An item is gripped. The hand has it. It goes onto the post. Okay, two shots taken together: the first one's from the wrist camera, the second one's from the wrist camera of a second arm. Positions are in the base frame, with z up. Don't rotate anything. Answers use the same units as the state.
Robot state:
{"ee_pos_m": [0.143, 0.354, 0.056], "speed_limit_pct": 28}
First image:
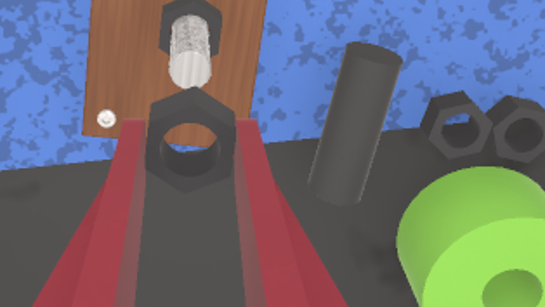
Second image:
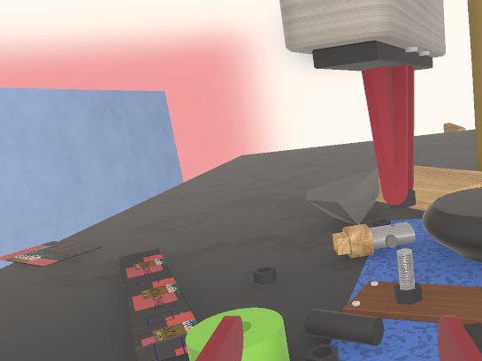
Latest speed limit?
28%
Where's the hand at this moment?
[0.143, 0.354, 0.056]
